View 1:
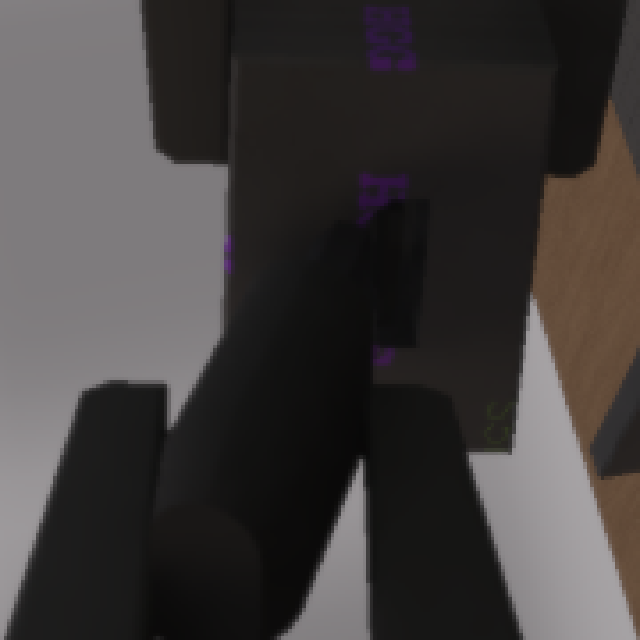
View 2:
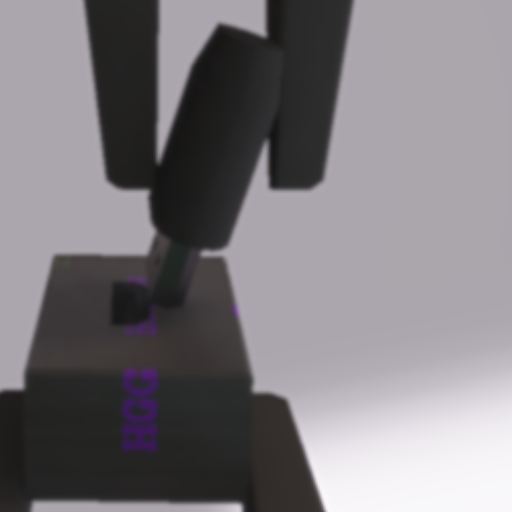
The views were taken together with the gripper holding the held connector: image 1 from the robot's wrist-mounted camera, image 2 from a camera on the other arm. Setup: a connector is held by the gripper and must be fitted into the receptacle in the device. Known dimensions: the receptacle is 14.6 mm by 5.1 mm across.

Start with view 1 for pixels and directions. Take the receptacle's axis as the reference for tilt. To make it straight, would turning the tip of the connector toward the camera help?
Yes

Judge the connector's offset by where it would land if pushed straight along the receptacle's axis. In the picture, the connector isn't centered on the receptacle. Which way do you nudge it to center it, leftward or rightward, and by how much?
Rightward, 4 mm

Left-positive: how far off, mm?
4 mm

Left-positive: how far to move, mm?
-4 mm

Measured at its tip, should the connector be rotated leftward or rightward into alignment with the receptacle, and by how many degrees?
Leftward, 17°
